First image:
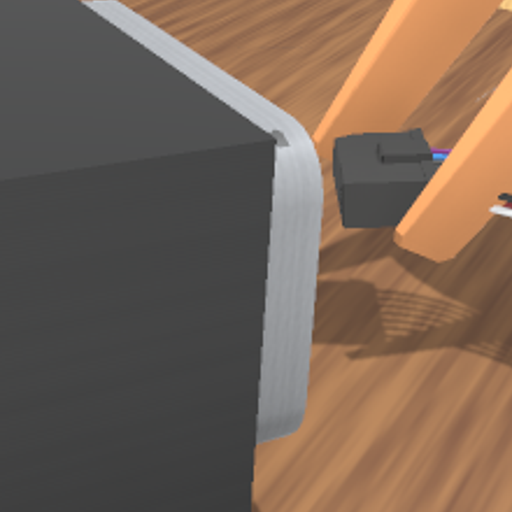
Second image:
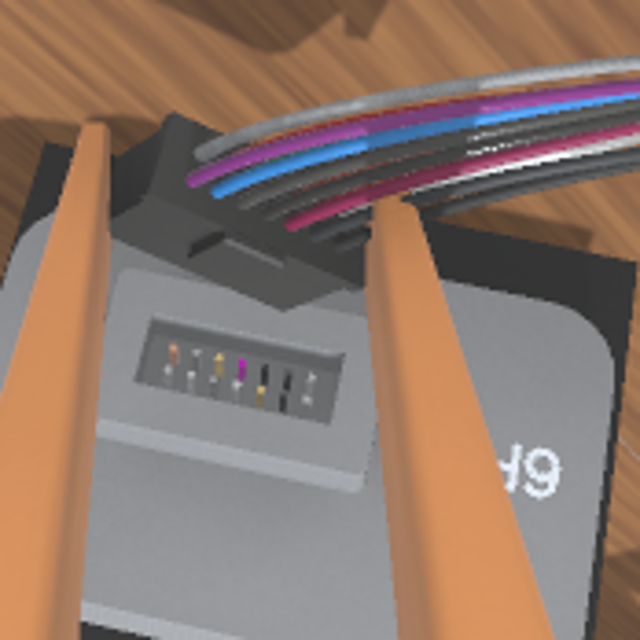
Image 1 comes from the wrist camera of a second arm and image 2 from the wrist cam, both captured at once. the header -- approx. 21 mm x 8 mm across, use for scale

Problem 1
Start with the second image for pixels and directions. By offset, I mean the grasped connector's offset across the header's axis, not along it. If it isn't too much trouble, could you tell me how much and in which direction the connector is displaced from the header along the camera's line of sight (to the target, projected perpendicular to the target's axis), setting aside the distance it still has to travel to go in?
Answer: 3.1 mm away from the camera

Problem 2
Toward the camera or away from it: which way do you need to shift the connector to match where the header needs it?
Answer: Toward

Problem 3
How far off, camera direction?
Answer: 3.1 mm too far from the camera.

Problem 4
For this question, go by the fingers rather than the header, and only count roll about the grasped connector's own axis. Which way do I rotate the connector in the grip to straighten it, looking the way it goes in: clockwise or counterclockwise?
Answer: counterclockwise

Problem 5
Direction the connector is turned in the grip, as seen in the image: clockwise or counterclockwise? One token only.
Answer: clockwise

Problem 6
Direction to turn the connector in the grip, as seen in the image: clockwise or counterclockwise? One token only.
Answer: counterclockwise

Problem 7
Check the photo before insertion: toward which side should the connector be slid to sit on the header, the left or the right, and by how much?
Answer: The right, 4.0 mm

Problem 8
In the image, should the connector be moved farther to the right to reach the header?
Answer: Yes

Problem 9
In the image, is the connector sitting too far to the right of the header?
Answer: No

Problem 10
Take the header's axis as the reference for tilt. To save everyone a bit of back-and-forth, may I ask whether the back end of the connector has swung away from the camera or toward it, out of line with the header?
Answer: Toward

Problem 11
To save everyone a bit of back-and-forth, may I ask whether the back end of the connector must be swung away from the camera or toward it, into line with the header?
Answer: Away

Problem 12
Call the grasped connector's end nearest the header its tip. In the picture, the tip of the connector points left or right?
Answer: left

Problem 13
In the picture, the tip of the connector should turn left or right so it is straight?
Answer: right
